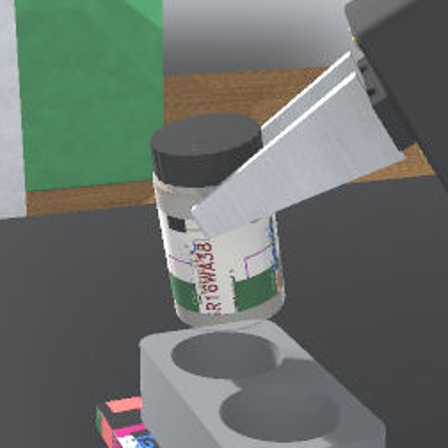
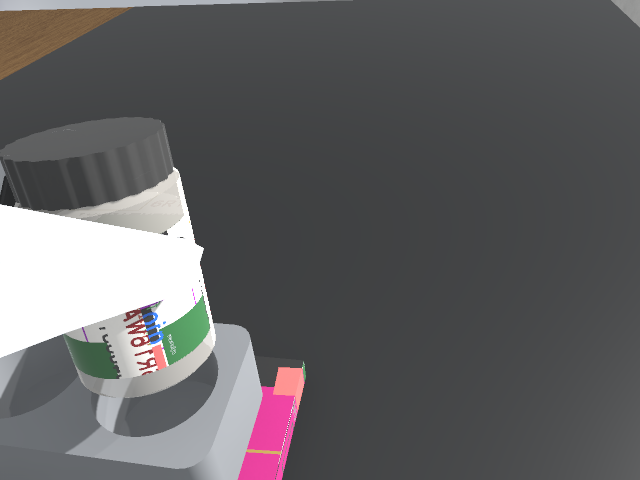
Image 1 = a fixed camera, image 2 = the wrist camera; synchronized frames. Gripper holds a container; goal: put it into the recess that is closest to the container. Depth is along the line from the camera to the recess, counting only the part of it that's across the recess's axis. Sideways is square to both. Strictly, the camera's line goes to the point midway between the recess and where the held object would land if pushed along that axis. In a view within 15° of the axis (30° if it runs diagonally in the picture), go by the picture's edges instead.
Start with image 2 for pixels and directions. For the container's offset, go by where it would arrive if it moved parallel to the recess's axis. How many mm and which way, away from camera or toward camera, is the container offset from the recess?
5.5 mm toward the camera.
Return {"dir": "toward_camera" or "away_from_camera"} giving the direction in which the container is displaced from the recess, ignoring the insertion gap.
{"dir": "toward_camera"}
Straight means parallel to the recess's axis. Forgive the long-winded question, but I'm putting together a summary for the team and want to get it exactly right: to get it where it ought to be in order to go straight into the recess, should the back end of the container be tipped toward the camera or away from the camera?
Toward
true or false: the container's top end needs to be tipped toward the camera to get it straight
true
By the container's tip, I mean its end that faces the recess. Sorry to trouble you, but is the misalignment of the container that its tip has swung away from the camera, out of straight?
No
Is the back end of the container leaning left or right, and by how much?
Right, 4°
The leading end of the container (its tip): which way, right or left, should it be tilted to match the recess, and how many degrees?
Right, 4°
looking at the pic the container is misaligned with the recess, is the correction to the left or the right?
to the left
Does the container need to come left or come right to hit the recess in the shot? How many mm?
Left, 1.5 mm
